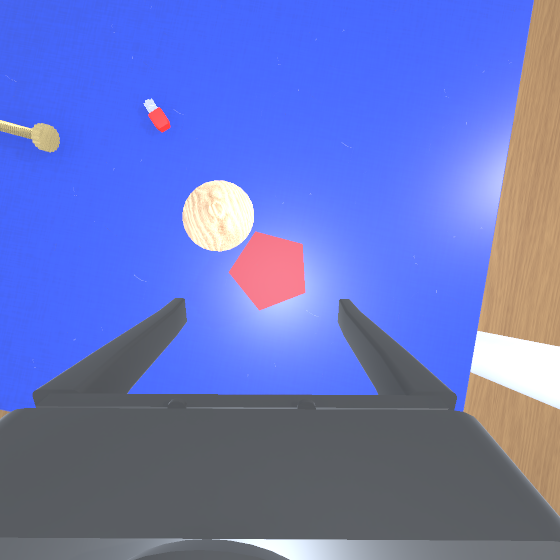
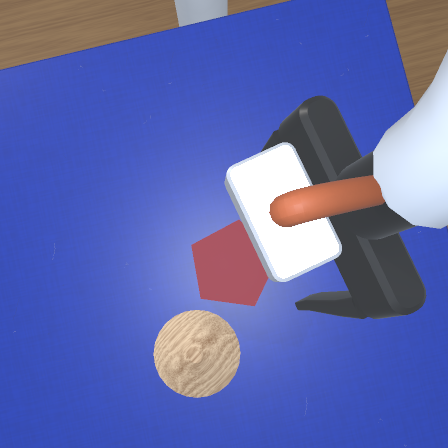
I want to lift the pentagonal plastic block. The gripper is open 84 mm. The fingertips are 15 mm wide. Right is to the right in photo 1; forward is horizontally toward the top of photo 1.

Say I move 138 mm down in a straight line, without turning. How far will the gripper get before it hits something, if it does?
All the way
